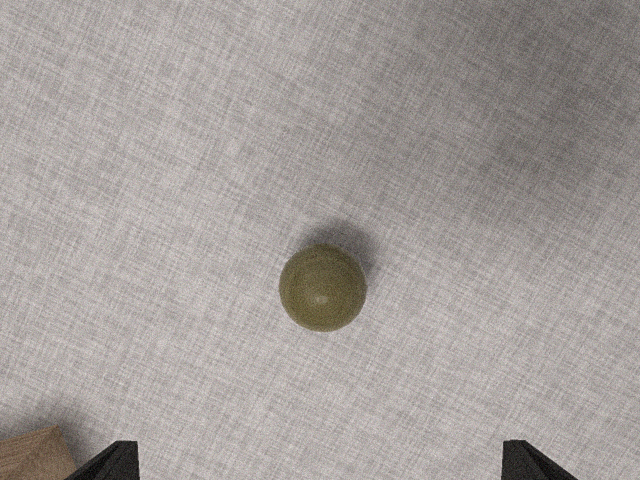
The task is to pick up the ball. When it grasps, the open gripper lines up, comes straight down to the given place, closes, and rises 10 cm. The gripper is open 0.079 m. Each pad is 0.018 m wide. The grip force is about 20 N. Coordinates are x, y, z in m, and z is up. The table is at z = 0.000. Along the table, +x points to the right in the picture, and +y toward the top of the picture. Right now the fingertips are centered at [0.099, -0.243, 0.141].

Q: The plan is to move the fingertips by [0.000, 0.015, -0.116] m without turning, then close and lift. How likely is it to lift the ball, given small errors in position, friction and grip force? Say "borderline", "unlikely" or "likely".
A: borderline
